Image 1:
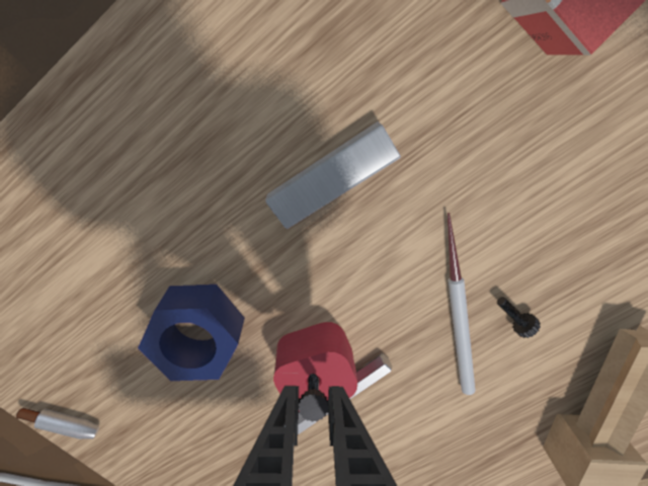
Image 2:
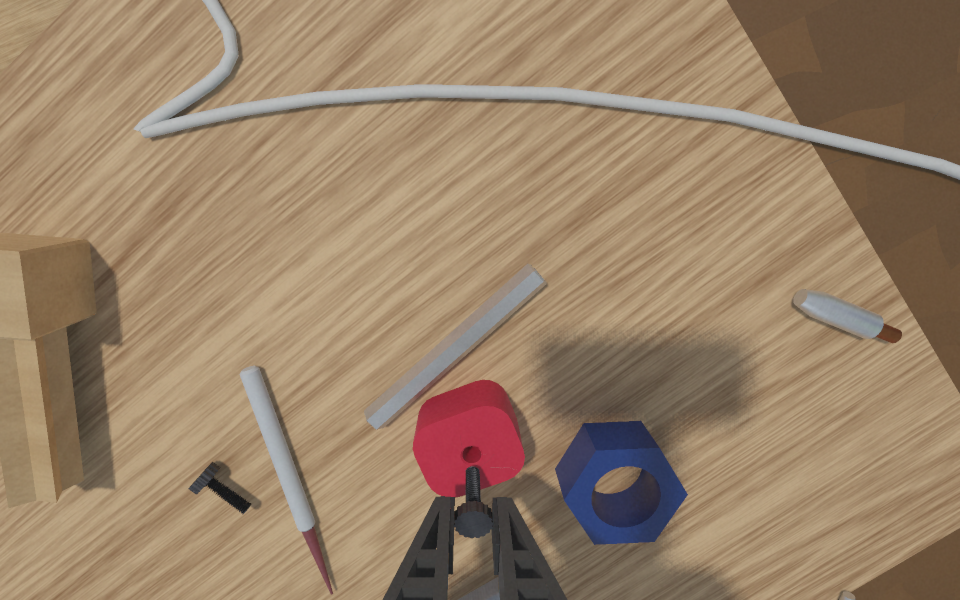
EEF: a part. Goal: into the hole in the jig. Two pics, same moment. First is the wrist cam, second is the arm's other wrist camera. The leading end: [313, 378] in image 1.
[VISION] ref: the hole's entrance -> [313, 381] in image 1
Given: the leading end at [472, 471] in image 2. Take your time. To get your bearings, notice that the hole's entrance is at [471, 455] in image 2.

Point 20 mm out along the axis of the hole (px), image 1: [314, 417]
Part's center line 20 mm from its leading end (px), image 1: [313, 405]
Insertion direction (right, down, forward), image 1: [-0.01, -0.40, 0.92]
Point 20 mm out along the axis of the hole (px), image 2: [472, 490]
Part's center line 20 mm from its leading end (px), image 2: [473, 519]
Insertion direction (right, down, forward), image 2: [-0.02, -0.25, 0.97]
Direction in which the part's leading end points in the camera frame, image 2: [-0.02, -0.45, 0.89]
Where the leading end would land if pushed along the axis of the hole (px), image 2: [472, 467]
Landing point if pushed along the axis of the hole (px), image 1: [313, 373]
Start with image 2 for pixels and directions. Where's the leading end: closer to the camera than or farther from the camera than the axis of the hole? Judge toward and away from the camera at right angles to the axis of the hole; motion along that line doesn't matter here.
Farther
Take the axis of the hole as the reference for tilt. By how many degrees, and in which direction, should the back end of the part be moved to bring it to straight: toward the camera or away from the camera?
12°, toward the camera
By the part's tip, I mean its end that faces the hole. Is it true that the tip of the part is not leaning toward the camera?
No
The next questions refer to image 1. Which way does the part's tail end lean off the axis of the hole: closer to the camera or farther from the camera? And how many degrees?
Closer, 12 degrees
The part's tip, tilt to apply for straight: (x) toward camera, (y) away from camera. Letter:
x
